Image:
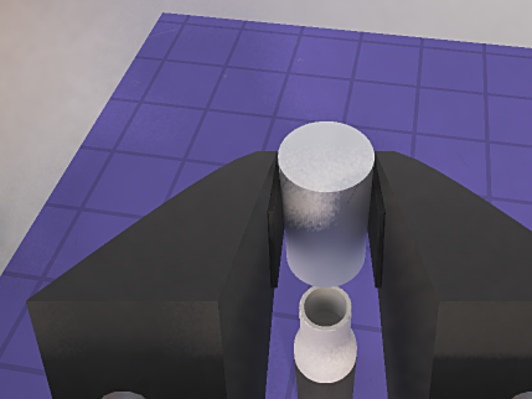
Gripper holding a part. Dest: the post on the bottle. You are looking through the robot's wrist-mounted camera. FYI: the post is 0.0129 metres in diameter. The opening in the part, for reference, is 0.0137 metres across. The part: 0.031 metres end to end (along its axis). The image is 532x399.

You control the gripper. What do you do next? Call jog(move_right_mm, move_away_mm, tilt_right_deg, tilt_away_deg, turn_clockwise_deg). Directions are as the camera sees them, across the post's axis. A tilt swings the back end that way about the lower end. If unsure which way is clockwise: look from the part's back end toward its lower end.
jog(0.0, 0.0, 0, 0, 0)

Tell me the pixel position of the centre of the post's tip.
(325, 306)

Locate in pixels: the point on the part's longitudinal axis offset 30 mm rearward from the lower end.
(326, 159)

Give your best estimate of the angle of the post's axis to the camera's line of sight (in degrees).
28.1°

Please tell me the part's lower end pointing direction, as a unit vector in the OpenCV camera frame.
[0.00, 0.67, 0.74]

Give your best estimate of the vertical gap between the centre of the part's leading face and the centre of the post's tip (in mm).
23.4 mm

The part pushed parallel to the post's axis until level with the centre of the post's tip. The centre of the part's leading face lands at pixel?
(325, 306)

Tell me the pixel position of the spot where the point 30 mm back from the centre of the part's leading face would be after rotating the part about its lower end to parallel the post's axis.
(326, 159)
